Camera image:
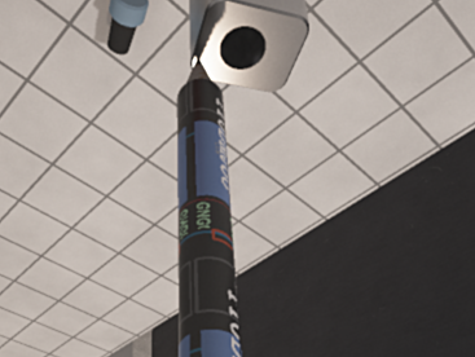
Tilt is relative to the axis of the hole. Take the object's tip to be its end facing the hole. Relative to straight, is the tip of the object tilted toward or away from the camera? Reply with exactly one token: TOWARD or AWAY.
AWAY
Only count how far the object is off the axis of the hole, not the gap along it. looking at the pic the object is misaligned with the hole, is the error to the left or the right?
to the left
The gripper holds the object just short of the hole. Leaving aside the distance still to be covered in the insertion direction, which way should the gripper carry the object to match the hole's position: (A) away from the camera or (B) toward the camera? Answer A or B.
B
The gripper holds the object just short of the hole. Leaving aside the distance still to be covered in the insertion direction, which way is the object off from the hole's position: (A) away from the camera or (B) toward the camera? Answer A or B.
A
